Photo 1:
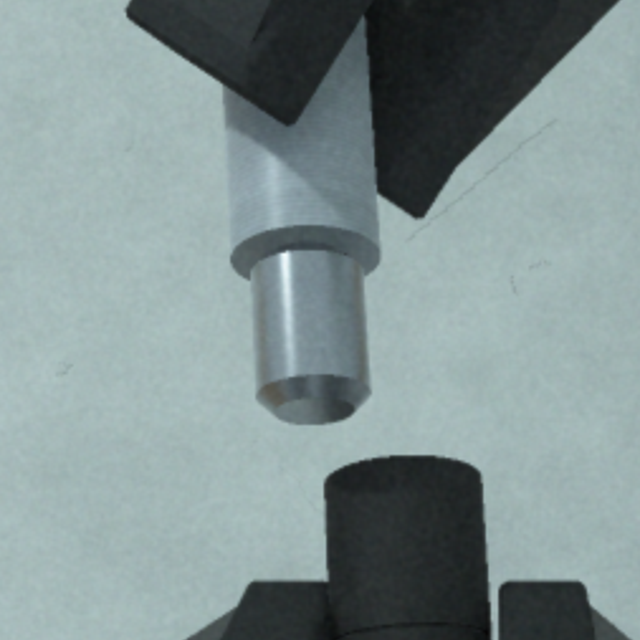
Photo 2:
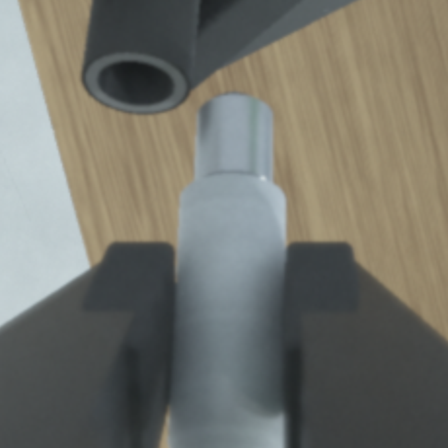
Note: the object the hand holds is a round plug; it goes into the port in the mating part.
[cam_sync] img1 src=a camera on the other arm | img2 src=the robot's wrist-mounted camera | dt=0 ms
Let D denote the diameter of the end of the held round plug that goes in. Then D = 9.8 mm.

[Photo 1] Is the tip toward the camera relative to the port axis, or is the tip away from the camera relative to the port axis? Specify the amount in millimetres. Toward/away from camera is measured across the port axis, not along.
11 mm toward
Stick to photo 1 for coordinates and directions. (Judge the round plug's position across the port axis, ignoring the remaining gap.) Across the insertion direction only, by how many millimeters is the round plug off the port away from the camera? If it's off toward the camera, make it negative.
-11 mm
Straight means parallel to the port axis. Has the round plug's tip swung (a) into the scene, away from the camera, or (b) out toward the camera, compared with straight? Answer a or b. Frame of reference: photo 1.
a
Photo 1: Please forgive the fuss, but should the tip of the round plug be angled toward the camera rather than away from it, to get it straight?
Yes
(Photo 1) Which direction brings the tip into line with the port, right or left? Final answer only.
Right
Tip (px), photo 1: [314, 411]
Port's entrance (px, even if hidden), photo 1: [403, 481]
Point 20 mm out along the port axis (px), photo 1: [393, 281]
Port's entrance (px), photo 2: [136, 83]
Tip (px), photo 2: [235, 107]
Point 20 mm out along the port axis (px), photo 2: [120, 217]
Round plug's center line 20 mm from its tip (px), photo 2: [231, 243]
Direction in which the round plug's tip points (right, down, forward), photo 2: [0.01, -0.88, 0.48]
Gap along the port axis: 3 mm
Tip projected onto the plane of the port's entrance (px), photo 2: [236, 89]
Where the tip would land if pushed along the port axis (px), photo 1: [315, 443]
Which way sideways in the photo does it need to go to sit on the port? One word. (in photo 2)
left
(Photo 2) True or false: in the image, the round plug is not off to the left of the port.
True
